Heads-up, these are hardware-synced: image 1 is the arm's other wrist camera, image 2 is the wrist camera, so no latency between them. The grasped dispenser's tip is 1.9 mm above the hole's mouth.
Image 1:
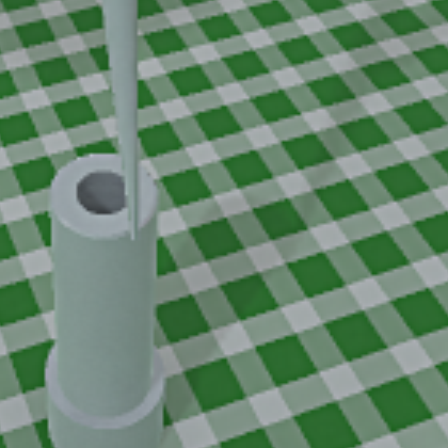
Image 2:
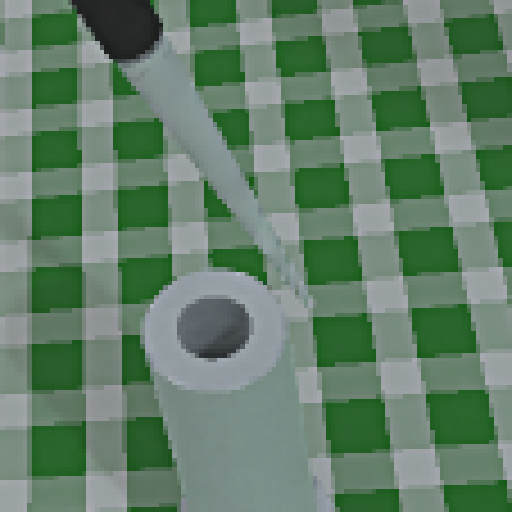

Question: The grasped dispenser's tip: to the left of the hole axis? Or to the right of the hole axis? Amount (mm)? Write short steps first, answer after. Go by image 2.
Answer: Tip at (309, 304), hole at (213, 327)
Gap along the axis ≈ 1.9 mm
Pushed straight in, it lands at (310, 314)
Its miss has a component of 97.6 px to the right
Scale that way ≈ 9.38 px/mm
Offset = 97.6 / 9.38 = 10.4 mm
So: right, 10.4 mm
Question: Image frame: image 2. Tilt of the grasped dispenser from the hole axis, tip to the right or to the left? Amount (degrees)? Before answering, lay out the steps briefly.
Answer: Tip at (309, 304)
30 mm back along its center line: (194, 130)
If it were straight, that would be at (283, 123)
The difference has a component of 88.6 px to the left
At about 10.62 px/mm, that's 88.6 / 10.62 = 8.3 mm
Its back end leans asin(8.3 / 30) = 16° that way, so its tip points to the right
So: right, 16 degrees
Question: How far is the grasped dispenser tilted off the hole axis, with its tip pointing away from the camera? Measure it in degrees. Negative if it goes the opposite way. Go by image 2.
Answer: -4
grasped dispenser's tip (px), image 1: (134, 238)
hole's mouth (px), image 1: (103, 192)
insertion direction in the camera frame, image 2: [0.23, 0.69, 0.68]
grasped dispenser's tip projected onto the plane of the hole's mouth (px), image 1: (134, 247)
